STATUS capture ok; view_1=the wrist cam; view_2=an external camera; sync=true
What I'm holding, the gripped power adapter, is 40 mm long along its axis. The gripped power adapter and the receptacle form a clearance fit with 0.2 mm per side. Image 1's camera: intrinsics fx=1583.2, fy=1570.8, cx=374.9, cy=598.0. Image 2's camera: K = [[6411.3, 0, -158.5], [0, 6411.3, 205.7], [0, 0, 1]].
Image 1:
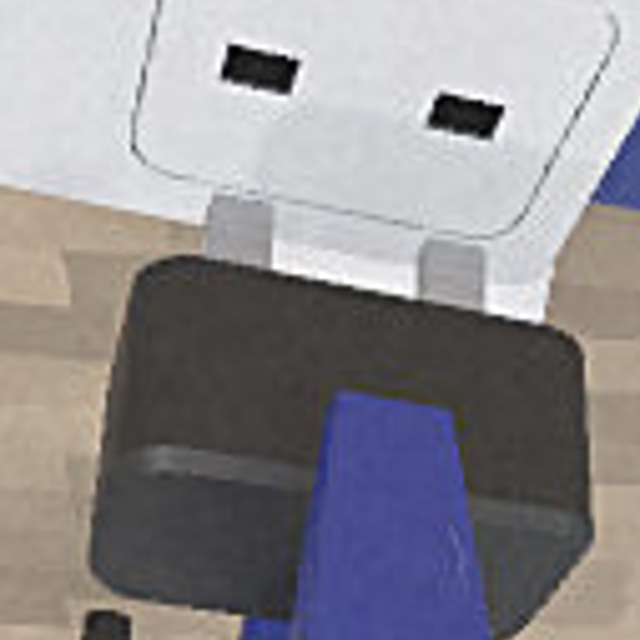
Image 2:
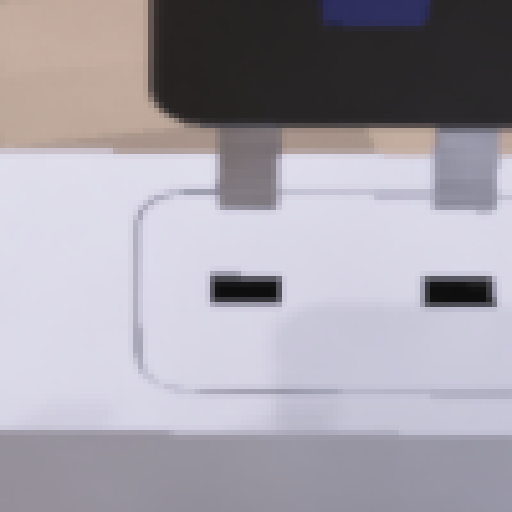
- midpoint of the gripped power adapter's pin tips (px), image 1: (346,229)
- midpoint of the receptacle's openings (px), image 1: (364,93)
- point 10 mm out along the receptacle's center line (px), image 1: (362,165)
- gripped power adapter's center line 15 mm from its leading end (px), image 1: (342,347)
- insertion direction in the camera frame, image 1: [0.01, -0.88, 0.48]
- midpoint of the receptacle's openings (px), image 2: (352,291)
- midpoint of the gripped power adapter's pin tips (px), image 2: (355,201)
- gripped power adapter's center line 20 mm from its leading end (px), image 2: (361,38)
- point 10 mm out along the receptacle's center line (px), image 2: (355,212)
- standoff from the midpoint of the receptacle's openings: 14.6 mm
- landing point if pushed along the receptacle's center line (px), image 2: (350,316)
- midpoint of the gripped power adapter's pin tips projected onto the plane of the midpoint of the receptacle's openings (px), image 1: (349,124)
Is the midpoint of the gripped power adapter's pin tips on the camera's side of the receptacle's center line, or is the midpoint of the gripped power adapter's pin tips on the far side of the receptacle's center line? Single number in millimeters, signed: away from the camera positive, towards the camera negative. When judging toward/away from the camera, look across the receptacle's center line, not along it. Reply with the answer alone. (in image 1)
4.4
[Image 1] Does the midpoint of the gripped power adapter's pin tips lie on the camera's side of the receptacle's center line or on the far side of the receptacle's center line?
far side
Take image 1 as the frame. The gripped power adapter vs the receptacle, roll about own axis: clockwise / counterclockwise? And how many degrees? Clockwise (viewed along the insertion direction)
0.0 degrees
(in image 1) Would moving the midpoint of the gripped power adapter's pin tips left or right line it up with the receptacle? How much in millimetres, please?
right, 1.4 mm
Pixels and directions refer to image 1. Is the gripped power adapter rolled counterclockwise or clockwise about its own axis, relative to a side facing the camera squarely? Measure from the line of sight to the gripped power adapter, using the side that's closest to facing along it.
clockwise
